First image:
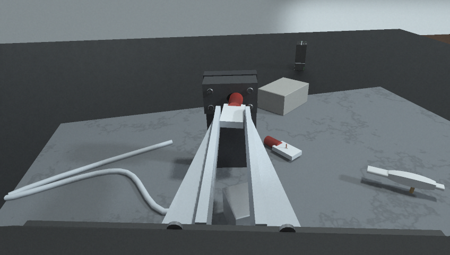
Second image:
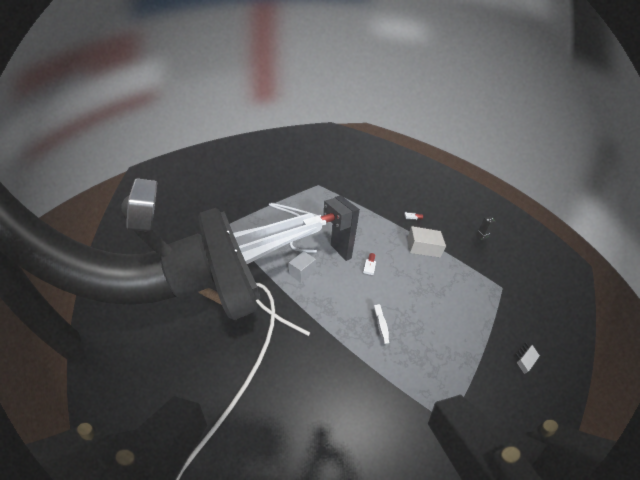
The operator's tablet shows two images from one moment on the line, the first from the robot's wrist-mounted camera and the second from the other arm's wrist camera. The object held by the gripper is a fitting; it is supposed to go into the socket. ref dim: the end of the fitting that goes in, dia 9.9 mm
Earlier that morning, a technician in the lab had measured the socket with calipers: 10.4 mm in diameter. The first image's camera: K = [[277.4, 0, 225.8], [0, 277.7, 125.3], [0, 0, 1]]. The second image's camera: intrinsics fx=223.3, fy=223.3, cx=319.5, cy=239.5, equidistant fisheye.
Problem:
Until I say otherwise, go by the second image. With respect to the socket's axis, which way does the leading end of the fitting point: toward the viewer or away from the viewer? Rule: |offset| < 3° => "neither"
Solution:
toward

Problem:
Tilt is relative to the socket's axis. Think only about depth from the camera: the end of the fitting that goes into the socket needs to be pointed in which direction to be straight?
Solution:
Away from the camera

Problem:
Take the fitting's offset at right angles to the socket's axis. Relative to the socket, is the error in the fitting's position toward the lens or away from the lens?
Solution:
Toward the lens

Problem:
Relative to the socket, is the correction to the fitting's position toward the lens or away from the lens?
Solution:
Away from the lens

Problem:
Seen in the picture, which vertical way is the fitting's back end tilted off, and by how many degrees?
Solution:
Up, 2°
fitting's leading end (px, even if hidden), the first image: [236, 98]
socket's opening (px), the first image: [233, 99]
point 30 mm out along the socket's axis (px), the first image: [233, 117]
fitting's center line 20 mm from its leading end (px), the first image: [233, 110]
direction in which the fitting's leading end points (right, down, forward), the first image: [0.11, -0.50, 0.86]
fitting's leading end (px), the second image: [332, 216]
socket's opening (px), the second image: [332, 216]
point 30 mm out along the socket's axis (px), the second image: [313, 223]
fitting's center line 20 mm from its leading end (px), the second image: [319, 220]
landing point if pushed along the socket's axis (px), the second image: [333, 216]
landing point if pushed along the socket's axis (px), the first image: [236, 97]

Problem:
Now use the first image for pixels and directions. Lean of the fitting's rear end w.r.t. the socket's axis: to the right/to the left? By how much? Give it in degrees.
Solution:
5° left

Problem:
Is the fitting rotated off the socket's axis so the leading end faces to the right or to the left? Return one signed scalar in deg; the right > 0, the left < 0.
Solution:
5

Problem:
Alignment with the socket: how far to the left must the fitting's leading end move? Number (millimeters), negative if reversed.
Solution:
2.1
